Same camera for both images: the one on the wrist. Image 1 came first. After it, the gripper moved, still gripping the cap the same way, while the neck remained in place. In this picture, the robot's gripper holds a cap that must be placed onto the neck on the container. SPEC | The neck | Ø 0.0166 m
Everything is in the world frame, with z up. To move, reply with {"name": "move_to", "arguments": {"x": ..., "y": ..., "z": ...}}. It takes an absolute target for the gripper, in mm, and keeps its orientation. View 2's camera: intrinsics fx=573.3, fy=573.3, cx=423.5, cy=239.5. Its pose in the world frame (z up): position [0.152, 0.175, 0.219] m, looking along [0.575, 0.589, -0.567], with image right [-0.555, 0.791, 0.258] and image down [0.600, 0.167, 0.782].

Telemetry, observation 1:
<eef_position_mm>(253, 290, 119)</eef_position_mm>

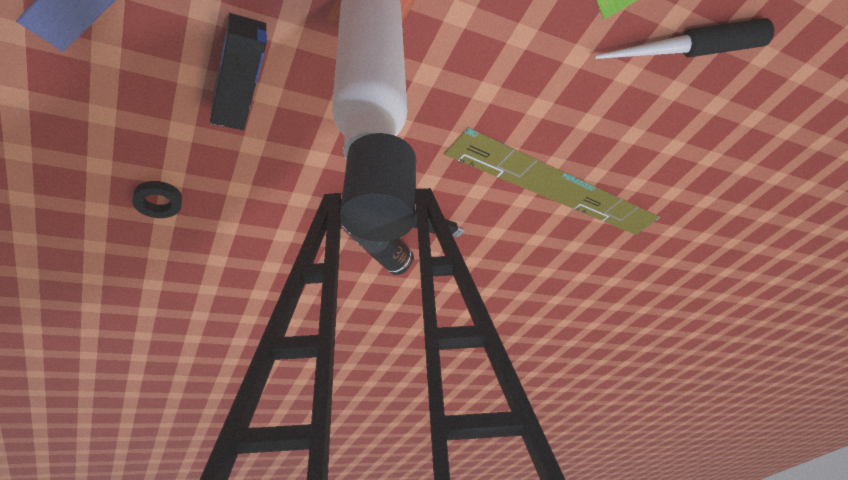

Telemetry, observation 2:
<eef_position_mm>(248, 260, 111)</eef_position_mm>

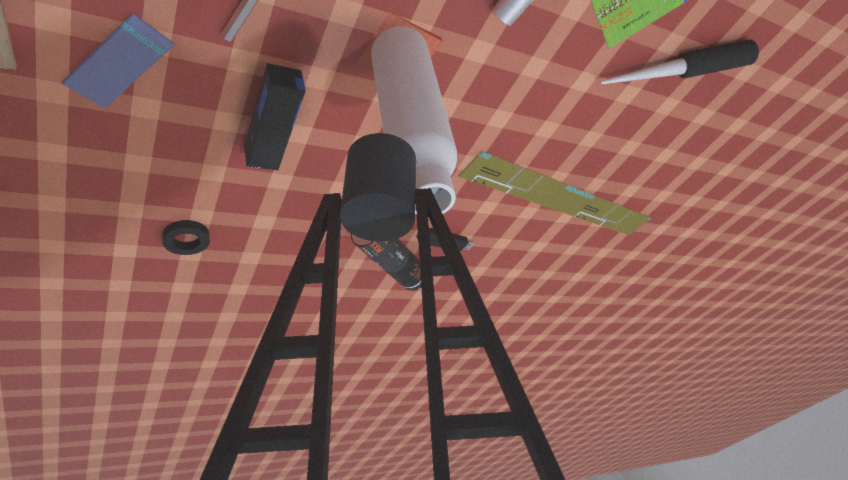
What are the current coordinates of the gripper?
(248, 260, 111)
